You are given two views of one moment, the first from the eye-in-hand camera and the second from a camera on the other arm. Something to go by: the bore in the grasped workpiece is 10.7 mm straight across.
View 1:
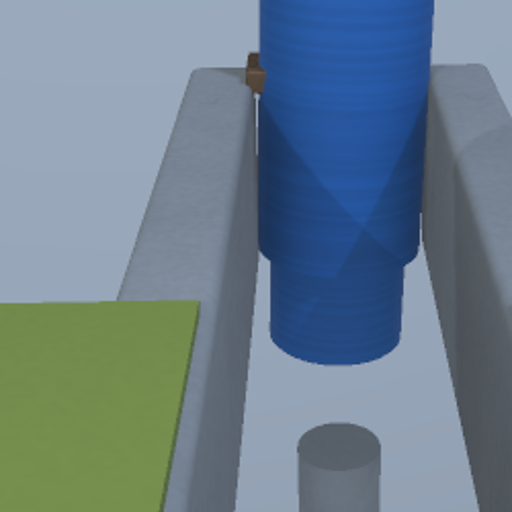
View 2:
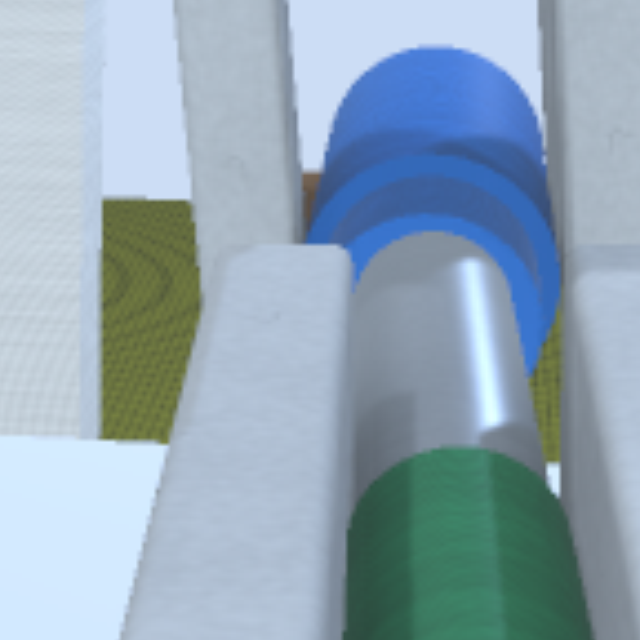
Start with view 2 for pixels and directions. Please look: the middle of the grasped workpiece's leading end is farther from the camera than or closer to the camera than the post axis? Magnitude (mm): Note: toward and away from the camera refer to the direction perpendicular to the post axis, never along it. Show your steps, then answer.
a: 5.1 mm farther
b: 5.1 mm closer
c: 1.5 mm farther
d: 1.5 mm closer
View 2: leading end at [427, 328], post at [432, 308]
View 1: leading end at [335, 334], post at [338, 446]
Let g be the gap along the axis, d the offset away from view 2's camera, and s the offset to the right in view 2
s ≈ -0.4 mm
In view 2 it looks -1.3 mm out along the axis: 0.29 g - 0.96 d = -1.3
In view 1 it looks 13.0 mm out along the axis: 0.82 g + 0.57 d - 0.01 s = 13.0
Solving: g = 12.3 mm, d = 5.1 mm
Answer: a
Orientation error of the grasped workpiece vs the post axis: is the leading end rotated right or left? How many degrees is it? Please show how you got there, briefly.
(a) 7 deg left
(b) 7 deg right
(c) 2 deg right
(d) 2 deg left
Leading end at [427, 328]
50 mm back along its center line: [435, 165]
If it were straight, that would be at [410, 152]
The difference has a component of 23.0 px right
At about 11.82 px/mm, that's 23.0 / 11.82 = 1.9 mm
Its back end leans asin(1.9 / 50) = 2° that way, so its leading end points left
Answer: d
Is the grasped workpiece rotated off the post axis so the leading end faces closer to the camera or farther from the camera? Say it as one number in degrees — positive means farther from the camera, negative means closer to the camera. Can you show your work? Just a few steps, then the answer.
Leading end at [427, 328]
50 mm back along its center line: [435, 165]
If it were straight, that would be at [410, 152]
The difference has a component of 14.8 px farther from the camera
At about 11.56 px/mm, that's 14.8 / 11.56 = 1.3 mm
Its back end leans asin(1.3 / 50) = 1° that way, so its leading end points closer to the camera
Answer: -1
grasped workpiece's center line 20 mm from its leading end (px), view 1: [340, 176]
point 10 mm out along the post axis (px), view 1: [338, 373]
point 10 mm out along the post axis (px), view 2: [427, 264]
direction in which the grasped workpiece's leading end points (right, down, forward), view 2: [-0.02, 0.33, -0.94]
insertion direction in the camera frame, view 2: [0.02, 0.35, -0.94]
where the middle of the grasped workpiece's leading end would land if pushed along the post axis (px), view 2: [433, 386]
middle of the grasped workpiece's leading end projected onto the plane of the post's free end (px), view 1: [336, 422]
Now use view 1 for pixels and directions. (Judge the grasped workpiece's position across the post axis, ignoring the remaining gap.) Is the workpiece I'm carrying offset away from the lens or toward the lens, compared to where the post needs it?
It's offset away from the lens.
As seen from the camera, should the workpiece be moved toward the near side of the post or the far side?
near
